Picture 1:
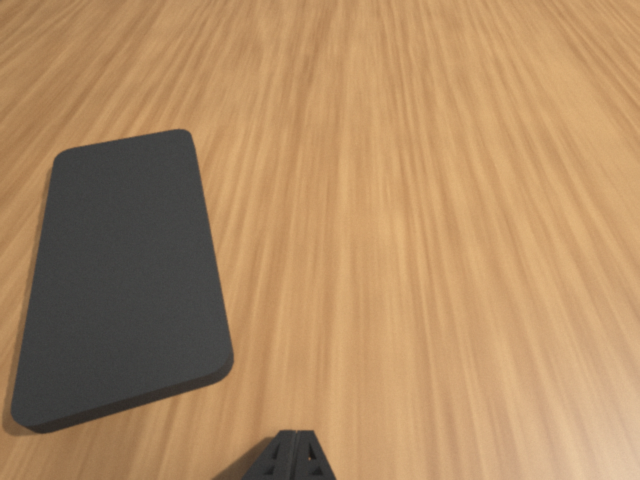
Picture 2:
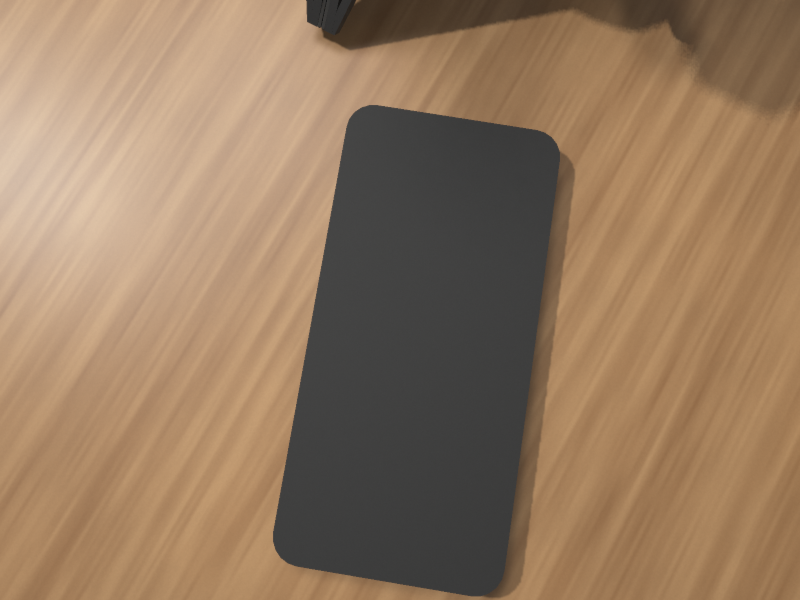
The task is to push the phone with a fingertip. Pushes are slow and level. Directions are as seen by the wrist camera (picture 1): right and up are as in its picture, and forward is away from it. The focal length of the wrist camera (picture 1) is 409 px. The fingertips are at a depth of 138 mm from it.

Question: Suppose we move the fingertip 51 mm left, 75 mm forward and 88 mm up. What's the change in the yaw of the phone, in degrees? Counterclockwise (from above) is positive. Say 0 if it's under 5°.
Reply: 0
